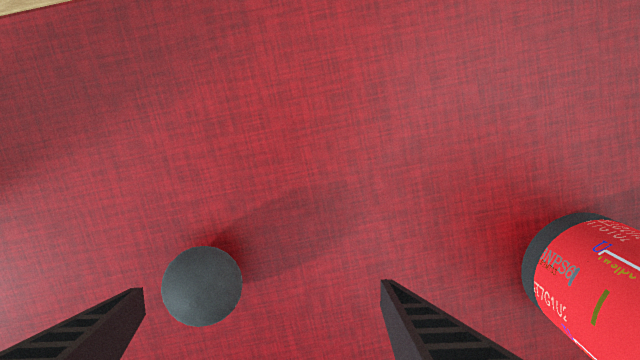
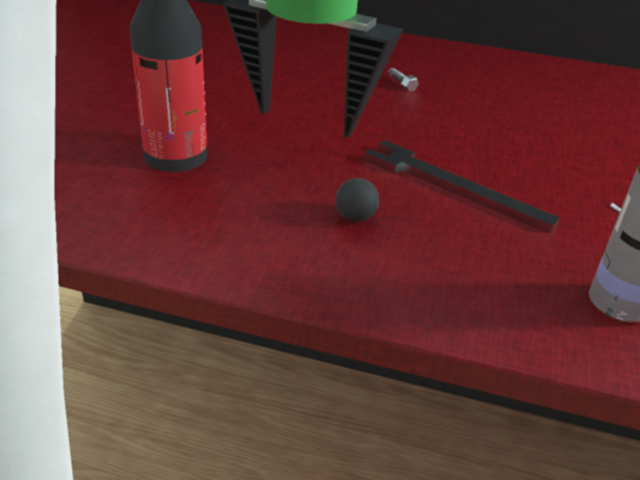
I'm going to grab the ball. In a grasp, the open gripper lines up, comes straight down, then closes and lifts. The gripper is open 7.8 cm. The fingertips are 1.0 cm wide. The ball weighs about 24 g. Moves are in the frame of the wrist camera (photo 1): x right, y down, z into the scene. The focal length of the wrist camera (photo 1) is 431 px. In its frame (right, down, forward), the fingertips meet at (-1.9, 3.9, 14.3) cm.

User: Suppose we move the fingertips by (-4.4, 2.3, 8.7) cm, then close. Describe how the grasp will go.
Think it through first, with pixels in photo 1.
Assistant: Open fingertips: (128, 297) and (275, 292)
Their height above the table: 2.5 cm
Way in: clear.
The fingers overlap it by 1.7 cm from their tips.
Width at the pads: 4.0 cm
Once gripped, the pads press on it about 10° from head-on.
Weight: about 24 g
Center of mass: (202, 285), 0.4 cm horizontally from the middle of where it's gripped
The pads can hold that.
Answer: It's held firmly, and lifts cleanly.
